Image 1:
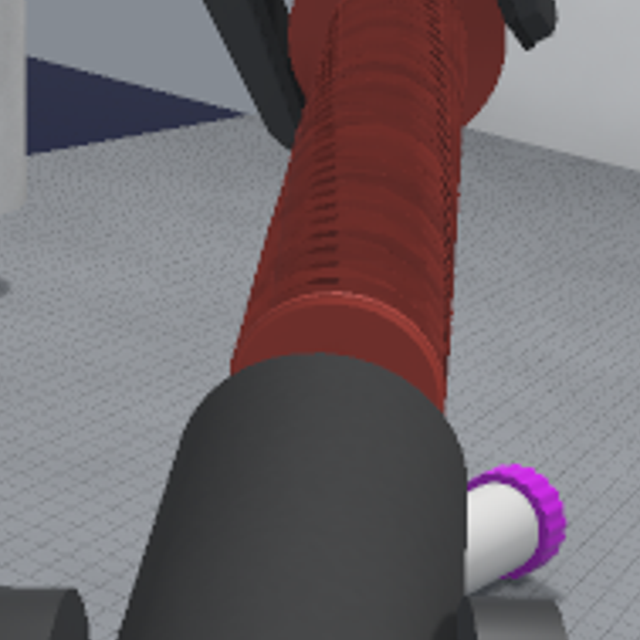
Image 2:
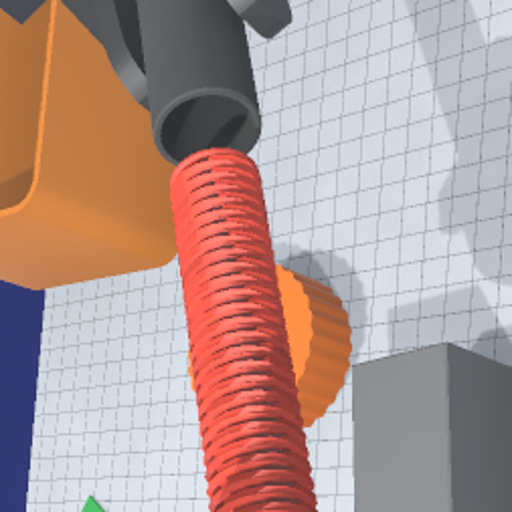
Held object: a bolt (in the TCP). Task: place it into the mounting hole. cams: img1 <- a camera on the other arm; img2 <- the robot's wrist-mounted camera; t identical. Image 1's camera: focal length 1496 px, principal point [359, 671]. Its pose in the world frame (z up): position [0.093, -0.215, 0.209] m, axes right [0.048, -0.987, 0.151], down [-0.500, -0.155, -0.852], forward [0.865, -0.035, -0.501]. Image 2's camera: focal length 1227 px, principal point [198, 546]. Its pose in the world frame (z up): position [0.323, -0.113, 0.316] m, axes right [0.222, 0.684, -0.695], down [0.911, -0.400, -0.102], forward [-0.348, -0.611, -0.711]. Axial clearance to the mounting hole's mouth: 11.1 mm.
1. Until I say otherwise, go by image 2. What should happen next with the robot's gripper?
It's lined up and straight, so slide it straight in.
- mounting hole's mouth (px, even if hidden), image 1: [321, 482]
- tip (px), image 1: [336, 398]
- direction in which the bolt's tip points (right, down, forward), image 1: [-0.07, 0.63, -0.77]
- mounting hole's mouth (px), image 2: [207, 132]
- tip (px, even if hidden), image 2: [214, 179]
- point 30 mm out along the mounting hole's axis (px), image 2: [227, 265]
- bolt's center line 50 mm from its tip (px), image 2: [250, 424]
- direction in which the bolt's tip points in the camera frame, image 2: [-0.10, -0.88, 0.46]
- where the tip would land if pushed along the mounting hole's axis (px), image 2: [207, 132]
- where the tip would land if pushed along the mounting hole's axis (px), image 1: [321, 482]
